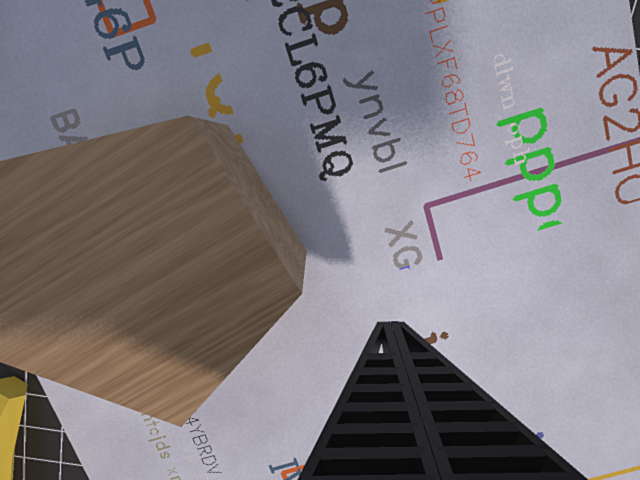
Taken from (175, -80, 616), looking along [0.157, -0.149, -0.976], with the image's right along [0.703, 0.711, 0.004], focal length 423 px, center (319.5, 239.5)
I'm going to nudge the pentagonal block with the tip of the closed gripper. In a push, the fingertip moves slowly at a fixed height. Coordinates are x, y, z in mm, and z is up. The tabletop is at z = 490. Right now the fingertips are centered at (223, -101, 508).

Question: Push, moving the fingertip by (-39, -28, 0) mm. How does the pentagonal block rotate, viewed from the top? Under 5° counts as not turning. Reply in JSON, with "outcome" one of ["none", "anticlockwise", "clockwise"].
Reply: {"outcome": "clockwise"}

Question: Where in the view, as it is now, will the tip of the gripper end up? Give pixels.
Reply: (217, 302)

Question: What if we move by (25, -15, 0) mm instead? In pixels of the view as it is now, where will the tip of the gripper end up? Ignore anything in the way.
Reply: (411, 422)

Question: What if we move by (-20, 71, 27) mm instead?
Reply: (629, 59)

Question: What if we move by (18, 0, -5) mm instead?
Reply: (429, 364)

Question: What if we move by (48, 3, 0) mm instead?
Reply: (509, 432)
